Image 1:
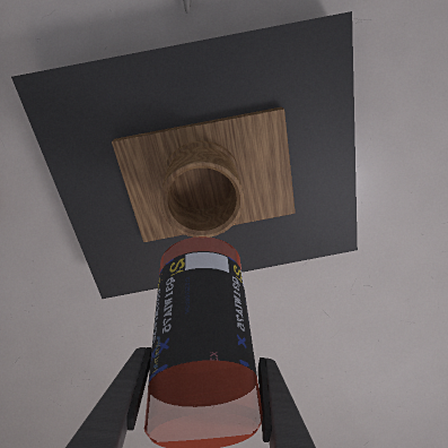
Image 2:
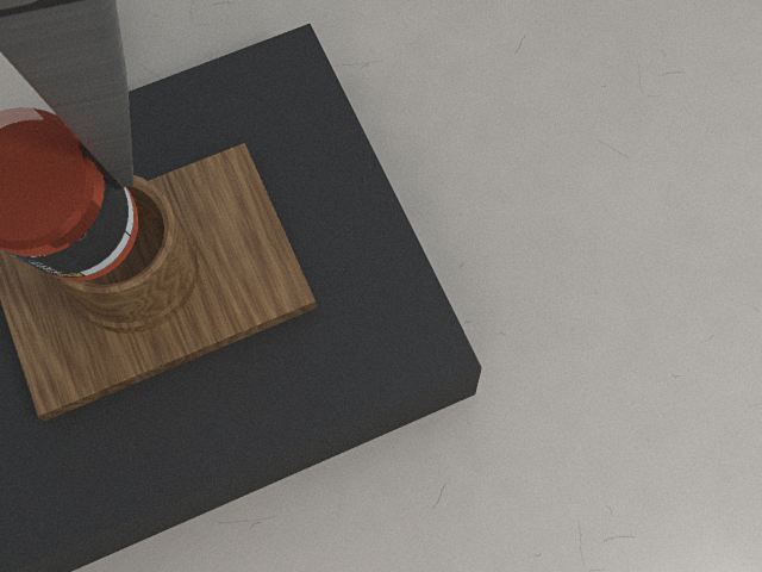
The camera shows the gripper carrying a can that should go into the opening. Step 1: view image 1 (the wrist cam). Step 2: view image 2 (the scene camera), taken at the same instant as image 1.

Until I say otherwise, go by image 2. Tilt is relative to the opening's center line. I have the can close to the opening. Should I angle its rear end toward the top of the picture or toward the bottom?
Top

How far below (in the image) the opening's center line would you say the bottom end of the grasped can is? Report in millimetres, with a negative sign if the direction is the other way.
14

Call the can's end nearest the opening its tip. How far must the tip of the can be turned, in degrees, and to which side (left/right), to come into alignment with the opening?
4 degrees, right

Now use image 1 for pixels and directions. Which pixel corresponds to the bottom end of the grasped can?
x=200, y=261

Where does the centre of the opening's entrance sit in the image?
x=202, y=202

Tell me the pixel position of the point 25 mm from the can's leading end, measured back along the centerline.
x=201, y=307

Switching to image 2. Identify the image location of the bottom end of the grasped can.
x=80, y=223

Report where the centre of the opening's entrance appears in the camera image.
x=107, y=231

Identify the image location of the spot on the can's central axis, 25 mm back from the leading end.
x=61, y=209

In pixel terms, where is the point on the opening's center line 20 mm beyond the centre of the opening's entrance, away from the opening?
x=92, y=207

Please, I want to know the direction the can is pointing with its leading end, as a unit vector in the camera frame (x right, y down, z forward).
[-0.05, 0.12, 0.99]

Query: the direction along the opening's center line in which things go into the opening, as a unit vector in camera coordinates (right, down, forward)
[0.02, 0.37, 0.93]

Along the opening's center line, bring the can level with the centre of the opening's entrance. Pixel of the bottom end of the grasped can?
x=109, y=266

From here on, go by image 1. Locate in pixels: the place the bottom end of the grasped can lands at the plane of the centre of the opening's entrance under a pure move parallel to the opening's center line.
x=200, y=223

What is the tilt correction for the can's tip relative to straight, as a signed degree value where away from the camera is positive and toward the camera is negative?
+15°

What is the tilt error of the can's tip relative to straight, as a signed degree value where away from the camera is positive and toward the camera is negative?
-15°
